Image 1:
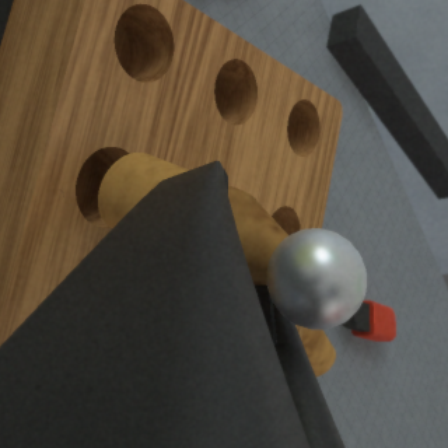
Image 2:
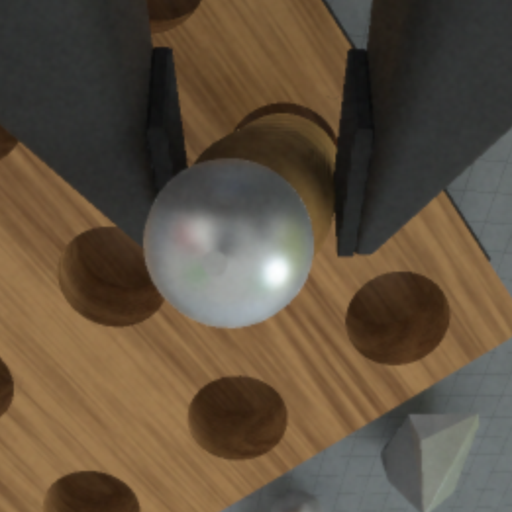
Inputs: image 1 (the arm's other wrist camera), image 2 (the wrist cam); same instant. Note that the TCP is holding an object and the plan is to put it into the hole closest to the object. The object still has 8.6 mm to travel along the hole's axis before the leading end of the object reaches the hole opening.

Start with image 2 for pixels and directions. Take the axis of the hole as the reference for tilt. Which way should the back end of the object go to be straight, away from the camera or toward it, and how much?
Away from the camera, 8.9 degrees.
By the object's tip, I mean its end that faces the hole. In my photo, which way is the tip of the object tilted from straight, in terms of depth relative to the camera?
Away from the camera
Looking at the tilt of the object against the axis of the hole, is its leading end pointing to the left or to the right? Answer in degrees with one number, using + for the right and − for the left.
6.5
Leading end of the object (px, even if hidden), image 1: (131, 191)
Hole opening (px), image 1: (110, 187)
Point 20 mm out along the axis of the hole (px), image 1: (161, 194)
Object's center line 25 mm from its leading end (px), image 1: (198, 222)
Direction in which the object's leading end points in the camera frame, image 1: [-0.70, -0.23, 0.68]
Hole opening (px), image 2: (283, 160)
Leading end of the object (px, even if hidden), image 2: (283, 173)
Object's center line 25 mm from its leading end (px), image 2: (265, 196)
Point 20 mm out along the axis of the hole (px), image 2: (286, 193)
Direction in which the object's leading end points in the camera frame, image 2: [0.07, -0.30, 0.95]
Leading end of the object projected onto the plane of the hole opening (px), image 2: (281, 160)
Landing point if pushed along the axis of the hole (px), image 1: (110, 188)
